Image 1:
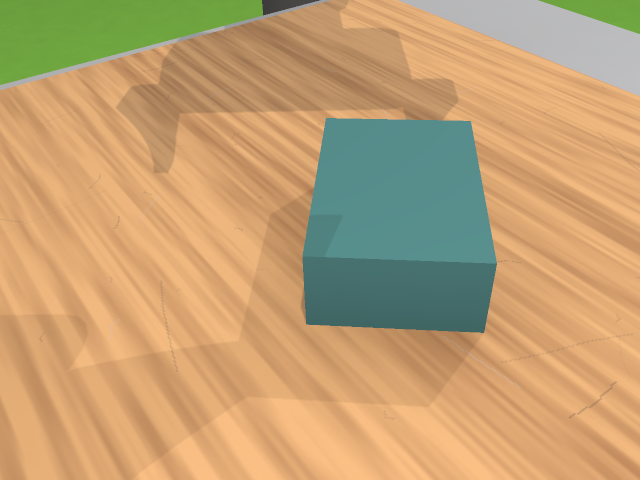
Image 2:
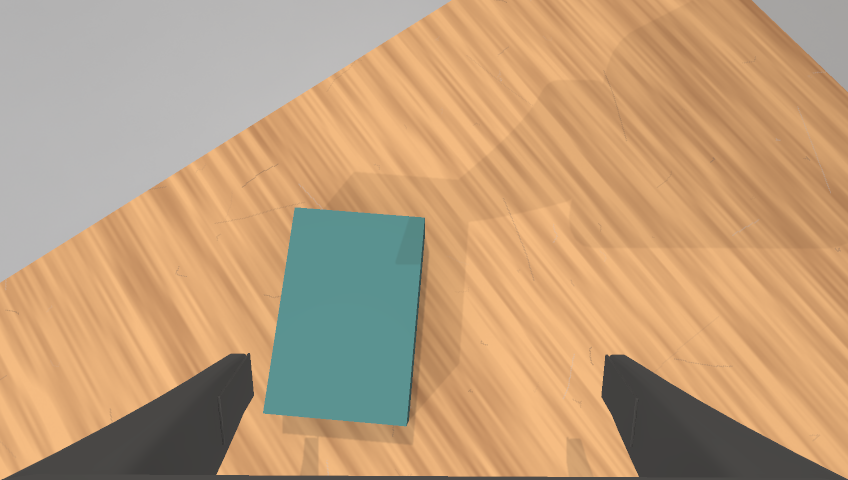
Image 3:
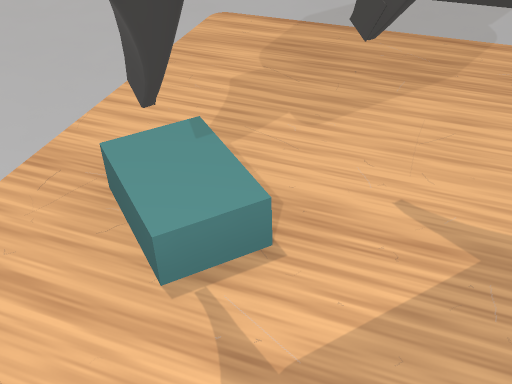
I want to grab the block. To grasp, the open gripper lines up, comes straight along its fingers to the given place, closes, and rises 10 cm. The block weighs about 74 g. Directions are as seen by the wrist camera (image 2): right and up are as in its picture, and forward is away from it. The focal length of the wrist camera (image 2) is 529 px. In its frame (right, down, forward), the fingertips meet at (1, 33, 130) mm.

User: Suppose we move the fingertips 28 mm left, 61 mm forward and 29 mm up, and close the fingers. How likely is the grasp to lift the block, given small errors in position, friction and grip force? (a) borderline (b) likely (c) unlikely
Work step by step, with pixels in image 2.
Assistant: Open fingertips: (230, 250) and (468, 250)
Their height above the table: 22 mm
Way in: clear.
The fingers overlap it by 6 mm from their tips.
Width at the pads: 47 mm
Once gripped, the pads press on it head-on.
Weight: about 74 g
Center of mass: (352, 315)
The pads can hold that.
Answer: b
